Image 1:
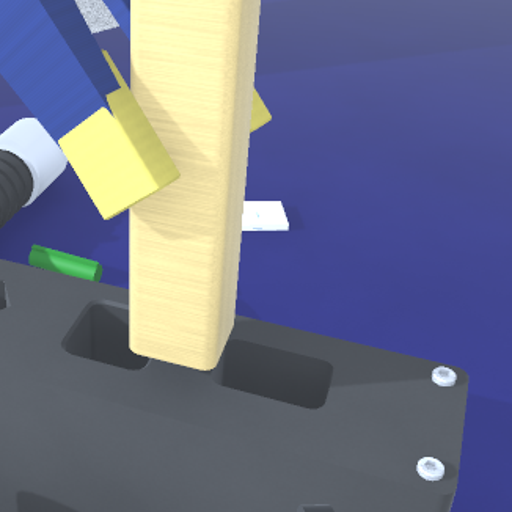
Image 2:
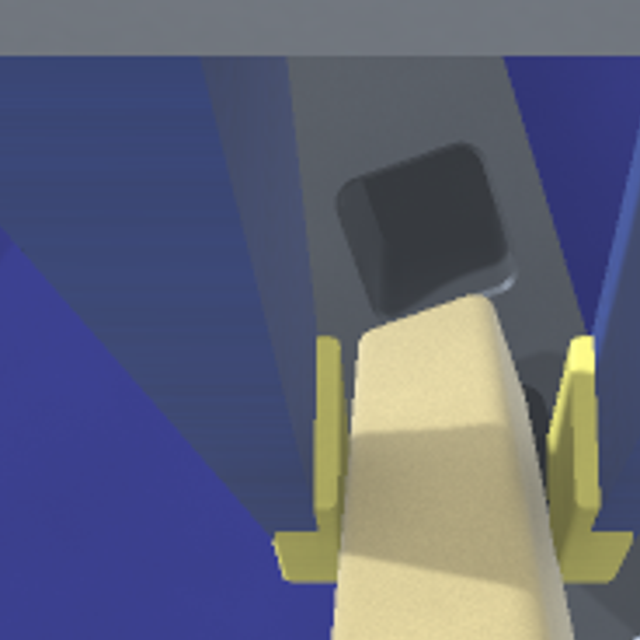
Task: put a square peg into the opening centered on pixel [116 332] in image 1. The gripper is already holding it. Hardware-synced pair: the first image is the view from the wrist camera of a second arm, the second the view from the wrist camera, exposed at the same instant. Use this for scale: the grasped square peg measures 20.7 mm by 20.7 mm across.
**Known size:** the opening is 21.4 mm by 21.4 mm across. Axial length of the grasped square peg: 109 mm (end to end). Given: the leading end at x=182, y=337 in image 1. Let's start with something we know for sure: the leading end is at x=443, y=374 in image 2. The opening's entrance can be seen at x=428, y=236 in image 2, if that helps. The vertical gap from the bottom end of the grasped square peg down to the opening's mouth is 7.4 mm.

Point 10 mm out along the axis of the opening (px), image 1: x=116, y=301
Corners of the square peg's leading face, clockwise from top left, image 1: x=157, y=305, x=231, y=322, x=209, y=372, x=131, y=352
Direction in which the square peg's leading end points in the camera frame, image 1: [0.01, 0.84, 0.55]
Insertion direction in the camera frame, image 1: [0.01, 0.84, 0.55]
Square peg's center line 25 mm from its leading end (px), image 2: x=447, y=437
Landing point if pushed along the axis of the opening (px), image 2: x=442, y=358
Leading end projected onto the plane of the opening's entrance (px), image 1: x=181, y=361

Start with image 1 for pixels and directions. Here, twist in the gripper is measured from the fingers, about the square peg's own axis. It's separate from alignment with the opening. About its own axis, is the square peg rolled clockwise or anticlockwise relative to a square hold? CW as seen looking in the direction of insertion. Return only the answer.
Anticlockwise

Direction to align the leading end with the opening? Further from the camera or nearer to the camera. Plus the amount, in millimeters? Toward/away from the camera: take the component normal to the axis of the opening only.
9.9 mm further

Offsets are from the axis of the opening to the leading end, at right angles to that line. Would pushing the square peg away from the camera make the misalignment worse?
No

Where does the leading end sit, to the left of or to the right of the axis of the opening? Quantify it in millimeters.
16.0 mm right

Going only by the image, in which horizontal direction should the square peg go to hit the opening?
Leftward

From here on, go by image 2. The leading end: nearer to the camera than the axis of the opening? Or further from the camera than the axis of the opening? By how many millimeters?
18.8 mm further

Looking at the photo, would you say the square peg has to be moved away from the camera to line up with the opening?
No
